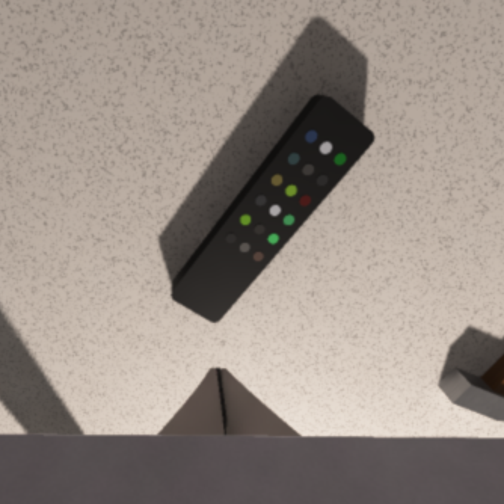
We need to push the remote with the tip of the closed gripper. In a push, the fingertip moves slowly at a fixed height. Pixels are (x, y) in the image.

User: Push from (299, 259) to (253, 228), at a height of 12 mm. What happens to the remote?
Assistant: It slides, and turns clockwise by about 15° (seen from above).
